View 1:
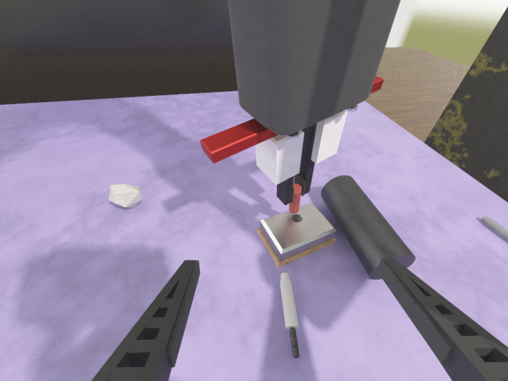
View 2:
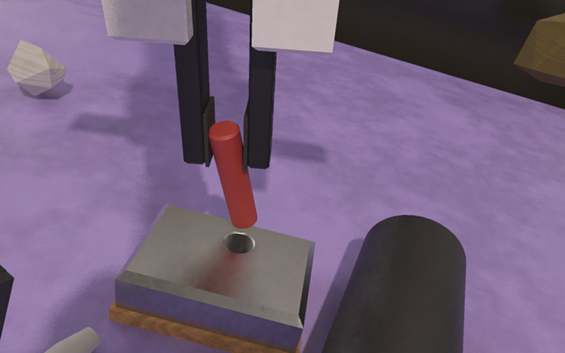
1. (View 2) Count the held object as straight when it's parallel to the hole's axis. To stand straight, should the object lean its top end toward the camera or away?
away
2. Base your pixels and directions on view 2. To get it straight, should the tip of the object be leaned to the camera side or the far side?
Lean it 9.8° to the camera side.
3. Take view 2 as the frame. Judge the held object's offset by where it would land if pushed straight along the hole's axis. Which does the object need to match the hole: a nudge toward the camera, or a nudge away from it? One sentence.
It needs a nudge toward the camera.
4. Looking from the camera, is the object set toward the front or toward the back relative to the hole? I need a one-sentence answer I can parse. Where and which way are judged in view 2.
It is set toward the back.
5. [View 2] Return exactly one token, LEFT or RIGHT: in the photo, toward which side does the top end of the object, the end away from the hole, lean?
LEFT
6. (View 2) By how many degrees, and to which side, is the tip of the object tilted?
15.9° to the right
